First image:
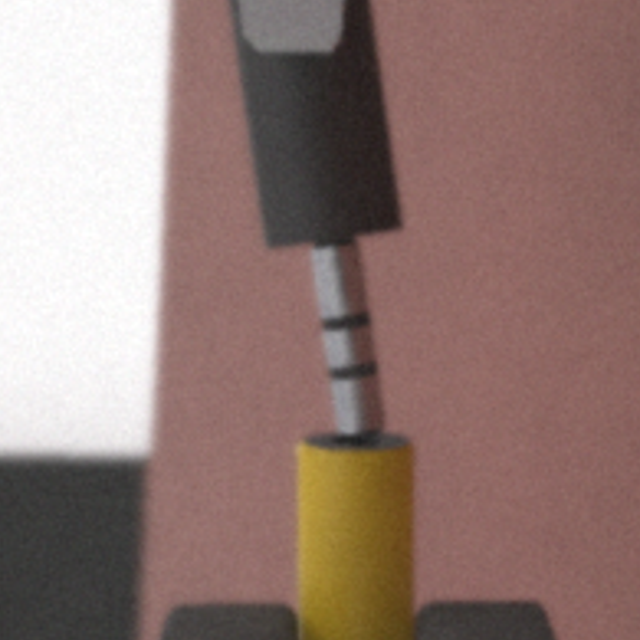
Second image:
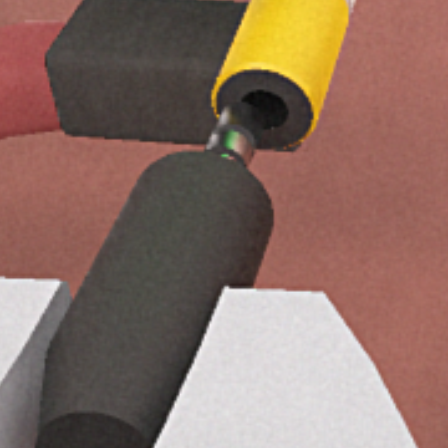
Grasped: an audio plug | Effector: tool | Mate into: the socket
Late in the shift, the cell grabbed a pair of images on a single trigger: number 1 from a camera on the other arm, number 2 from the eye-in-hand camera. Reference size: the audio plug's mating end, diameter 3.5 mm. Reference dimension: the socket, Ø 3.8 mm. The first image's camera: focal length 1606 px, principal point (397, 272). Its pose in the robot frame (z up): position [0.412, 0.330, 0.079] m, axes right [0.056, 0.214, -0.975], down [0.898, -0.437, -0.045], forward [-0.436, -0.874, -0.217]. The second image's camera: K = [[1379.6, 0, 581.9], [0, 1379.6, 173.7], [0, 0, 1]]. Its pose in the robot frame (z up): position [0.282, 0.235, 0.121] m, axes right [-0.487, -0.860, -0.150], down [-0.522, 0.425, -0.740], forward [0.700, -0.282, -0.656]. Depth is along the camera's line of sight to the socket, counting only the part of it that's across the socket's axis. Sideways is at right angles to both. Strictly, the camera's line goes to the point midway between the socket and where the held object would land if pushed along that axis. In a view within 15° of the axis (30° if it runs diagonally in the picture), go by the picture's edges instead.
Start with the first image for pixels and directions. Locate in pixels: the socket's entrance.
(356, 441)

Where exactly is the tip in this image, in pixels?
(363, 434)

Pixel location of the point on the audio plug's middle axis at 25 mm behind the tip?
(311, 83)

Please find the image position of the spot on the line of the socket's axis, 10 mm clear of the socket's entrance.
(356, 302)

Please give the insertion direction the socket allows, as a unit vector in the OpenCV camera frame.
[0.00, 1.00, 0.09]

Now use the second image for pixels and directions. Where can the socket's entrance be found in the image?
(264, 109)

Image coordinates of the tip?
(243, 118)

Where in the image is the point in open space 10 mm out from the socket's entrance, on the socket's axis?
(235, 188)

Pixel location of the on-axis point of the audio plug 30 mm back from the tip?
(142, 351)

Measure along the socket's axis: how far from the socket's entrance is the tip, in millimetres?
1 mm

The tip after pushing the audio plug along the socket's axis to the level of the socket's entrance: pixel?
(245, 113)

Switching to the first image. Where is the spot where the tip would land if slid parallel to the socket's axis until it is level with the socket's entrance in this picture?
(363, 445)

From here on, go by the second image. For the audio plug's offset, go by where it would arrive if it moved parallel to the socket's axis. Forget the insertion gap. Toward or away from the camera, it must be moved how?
Toward the camera

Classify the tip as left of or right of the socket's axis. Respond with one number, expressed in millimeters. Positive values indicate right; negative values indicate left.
-1

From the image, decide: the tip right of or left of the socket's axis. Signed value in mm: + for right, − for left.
-1

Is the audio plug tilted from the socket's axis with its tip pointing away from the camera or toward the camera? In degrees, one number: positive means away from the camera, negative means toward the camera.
+8

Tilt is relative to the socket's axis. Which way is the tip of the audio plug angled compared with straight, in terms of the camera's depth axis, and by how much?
Away from the camera, 8°

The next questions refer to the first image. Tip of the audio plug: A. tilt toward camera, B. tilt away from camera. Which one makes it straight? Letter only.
B

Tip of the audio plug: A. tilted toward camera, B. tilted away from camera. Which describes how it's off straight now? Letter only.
A

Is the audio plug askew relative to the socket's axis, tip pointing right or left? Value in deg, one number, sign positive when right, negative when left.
+8

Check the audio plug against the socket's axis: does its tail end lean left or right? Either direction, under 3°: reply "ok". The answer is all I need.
left
